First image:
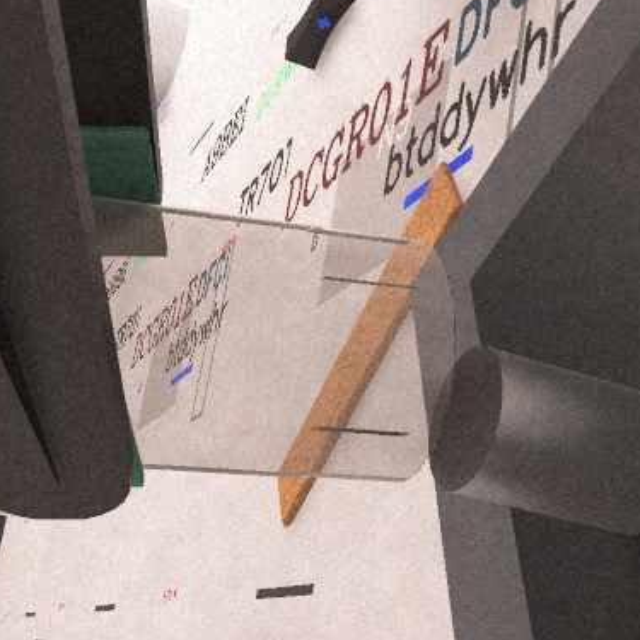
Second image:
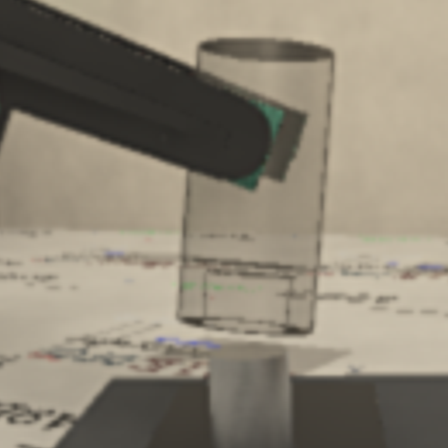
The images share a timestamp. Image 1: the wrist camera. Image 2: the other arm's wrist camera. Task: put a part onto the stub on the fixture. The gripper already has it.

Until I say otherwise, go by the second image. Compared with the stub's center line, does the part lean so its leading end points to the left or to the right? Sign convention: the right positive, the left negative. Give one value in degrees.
-7.7
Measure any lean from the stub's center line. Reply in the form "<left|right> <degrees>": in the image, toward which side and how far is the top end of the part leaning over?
right 7.7
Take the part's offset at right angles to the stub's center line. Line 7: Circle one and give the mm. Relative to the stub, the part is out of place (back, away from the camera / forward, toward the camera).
Forward, toward the camera, 7.1 mm
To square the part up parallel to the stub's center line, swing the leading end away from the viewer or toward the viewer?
away
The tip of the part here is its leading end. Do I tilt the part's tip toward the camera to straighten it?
No.
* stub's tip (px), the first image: (463, 417)
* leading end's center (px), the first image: (405, 361)
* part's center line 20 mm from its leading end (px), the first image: (247, 346)
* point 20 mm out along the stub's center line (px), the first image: (310, 377)
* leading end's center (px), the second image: (244, 326)
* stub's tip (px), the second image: (247, 350)
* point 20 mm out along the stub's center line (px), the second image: (242, 261)
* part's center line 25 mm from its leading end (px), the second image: (253, 210)
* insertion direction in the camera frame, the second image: [0.06, 1.00, 0.04]
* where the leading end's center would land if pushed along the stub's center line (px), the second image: (246, 358)
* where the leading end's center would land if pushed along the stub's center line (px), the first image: (455, 375)
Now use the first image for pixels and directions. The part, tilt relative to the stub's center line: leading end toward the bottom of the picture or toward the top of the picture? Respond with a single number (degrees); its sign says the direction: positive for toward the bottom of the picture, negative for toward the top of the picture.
-9.4
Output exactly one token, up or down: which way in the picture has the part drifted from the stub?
up
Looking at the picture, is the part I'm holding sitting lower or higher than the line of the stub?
higher
